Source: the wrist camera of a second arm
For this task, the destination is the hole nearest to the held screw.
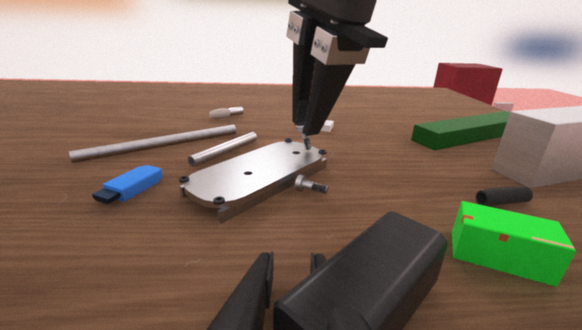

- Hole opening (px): (296, 152)
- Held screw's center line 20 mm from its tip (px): (303, 126)
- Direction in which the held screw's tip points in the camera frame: [0.23, 0.86, 0.45]
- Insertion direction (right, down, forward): [-0.03, 0.91, 0.42]
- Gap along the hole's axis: 2.2 mm
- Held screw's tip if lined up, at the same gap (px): (296, 150)
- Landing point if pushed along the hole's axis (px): (308, 151)

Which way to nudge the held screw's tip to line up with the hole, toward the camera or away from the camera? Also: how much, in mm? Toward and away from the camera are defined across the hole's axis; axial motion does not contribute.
Toward, 4.1 mm

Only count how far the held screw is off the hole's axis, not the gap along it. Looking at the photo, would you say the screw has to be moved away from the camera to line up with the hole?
No

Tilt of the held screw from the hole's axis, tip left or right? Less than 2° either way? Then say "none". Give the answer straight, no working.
Right

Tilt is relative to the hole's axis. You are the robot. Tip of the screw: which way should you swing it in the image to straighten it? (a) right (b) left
b

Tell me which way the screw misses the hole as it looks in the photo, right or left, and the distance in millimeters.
Right, 9.9 millimeters

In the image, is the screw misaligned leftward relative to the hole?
No
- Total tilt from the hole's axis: 15.0°
